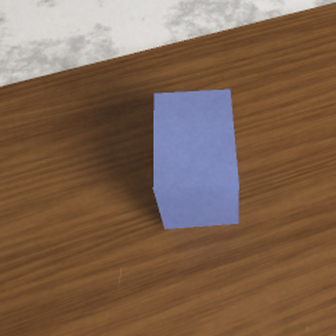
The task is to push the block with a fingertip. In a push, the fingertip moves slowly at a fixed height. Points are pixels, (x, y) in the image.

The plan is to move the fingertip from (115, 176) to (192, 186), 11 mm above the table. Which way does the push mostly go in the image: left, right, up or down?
right

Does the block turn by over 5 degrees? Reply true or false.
true
